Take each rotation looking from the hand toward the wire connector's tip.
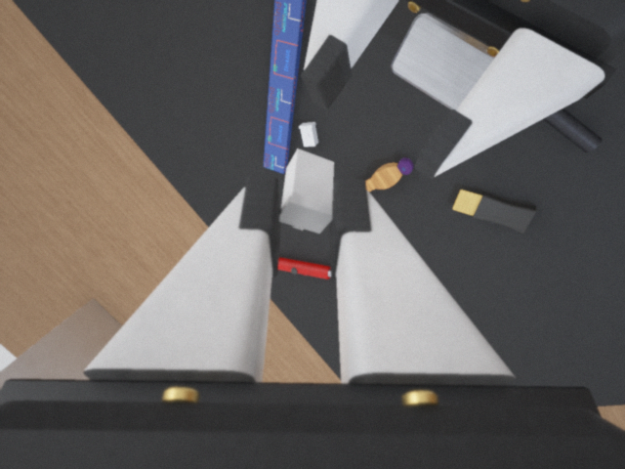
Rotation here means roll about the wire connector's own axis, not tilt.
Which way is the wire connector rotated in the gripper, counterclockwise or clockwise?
clockwise
